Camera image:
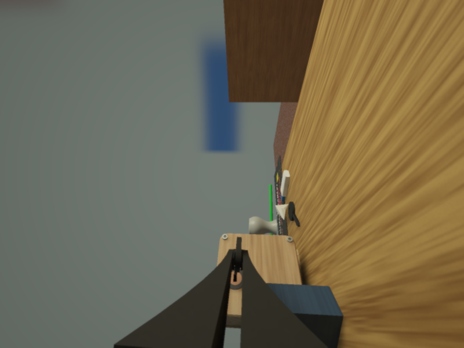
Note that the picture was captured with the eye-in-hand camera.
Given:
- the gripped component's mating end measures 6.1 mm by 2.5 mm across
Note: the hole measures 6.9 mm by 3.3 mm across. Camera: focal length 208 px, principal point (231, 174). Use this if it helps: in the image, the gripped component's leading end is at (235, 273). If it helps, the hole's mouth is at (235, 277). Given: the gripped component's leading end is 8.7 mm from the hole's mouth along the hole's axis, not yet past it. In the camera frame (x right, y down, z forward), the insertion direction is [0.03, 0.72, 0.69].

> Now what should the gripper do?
Swing the gripped component's tail end 4 degrees to the left, pivoting on its tip. Then push it straight in.
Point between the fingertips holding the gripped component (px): (238, 254)
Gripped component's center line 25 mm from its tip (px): (237, 262)
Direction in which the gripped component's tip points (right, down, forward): [-0.04, 0.71, 0.70]
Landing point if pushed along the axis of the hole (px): (235, 277)
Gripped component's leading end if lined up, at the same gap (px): (234, 274)
